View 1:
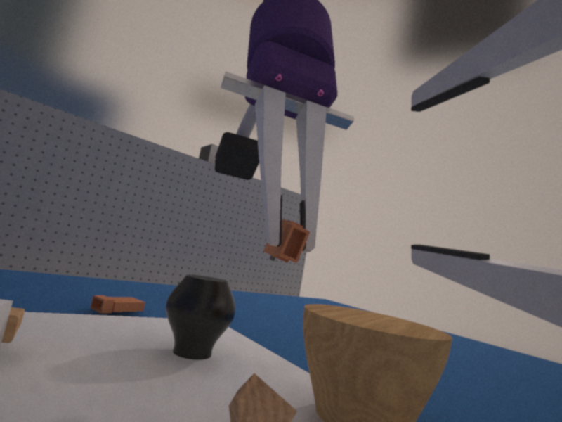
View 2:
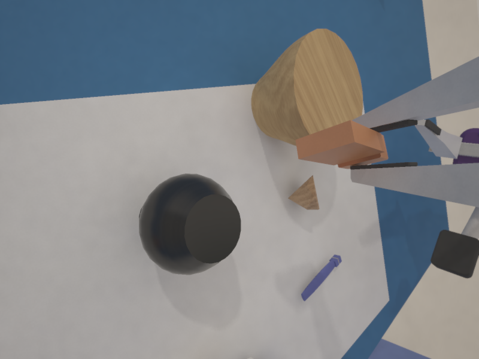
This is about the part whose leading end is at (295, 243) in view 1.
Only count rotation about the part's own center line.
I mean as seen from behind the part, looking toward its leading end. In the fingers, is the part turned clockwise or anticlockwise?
Anticlockwise
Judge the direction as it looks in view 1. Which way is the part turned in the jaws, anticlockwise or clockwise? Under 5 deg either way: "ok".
Clockwise
